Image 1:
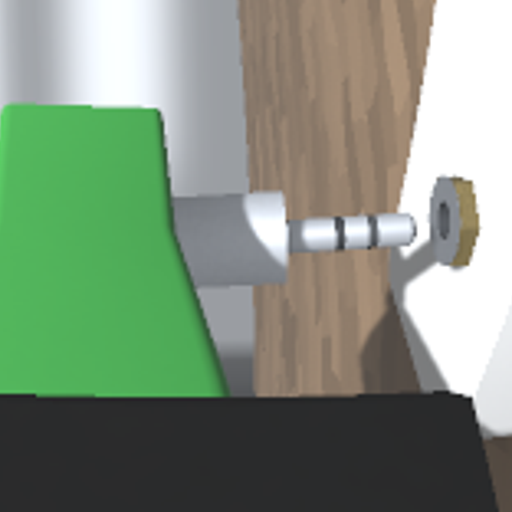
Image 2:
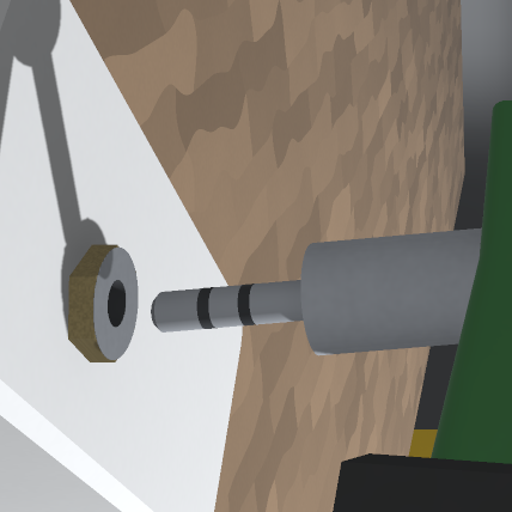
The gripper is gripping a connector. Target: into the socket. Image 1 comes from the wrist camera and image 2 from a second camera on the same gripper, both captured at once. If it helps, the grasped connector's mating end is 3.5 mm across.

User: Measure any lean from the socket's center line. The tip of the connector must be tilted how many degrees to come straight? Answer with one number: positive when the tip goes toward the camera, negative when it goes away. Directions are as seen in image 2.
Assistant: +4°

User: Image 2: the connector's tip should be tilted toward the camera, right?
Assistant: yes

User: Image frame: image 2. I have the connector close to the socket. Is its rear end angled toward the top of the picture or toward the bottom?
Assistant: Top

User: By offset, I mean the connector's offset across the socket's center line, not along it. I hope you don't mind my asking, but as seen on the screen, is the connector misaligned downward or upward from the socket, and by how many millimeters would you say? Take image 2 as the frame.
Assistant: Downward, 0.8 mm

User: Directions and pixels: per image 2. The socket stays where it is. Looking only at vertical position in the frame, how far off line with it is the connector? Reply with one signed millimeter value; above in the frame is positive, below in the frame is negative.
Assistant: -0.8 mm
